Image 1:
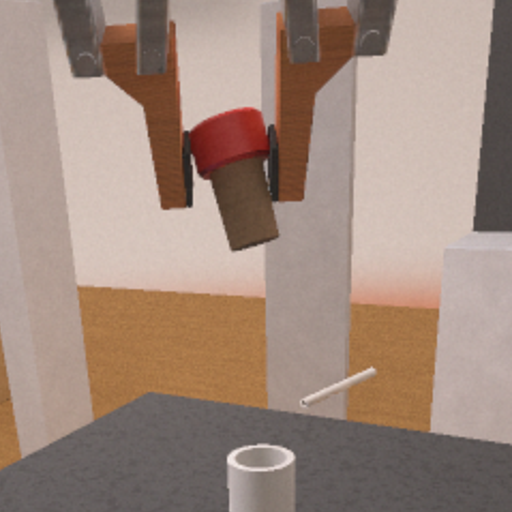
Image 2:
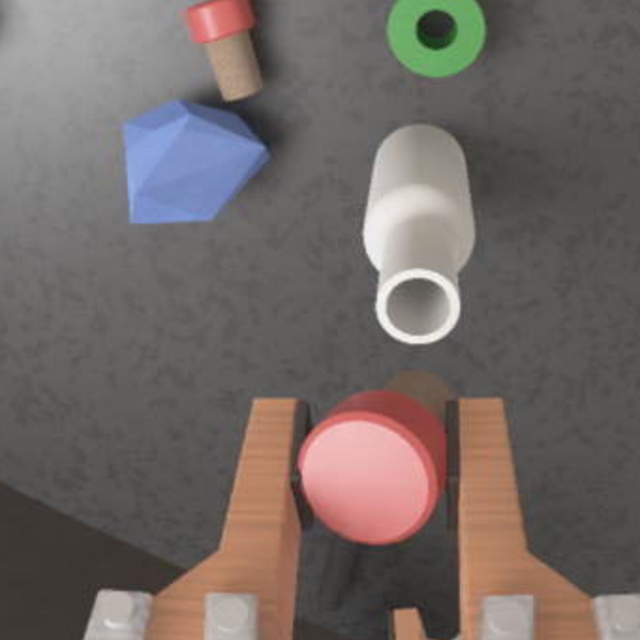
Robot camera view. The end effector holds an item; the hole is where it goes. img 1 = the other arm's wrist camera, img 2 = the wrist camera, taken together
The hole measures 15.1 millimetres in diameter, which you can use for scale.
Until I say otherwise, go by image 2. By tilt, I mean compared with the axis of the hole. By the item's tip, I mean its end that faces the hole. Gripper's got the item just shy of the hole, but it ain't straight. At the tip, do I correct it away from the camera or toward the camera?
Toward
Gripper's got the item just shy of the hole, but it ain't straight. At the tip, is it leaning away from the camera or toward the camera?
Away
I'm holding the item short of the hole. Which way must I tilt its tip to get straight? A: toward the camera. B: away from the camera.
A
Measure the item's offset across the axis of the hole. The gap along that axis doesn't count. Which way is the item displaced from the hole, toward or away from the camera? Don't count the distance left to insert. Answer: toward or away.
toward
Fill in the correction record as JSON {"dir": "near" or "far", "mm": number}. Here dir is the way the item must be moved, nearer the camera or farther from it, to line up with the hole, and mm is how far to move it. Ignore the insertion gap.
{"dir": "far", "mm": 10.2}
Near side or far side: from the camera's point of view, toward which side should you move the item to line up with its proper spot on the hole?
Far side
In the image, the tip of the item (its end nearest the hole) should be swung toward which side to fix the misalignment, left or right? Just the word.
left
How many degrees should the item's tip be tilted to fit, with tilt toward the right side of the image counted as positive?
-13°
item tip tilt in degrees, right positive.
13
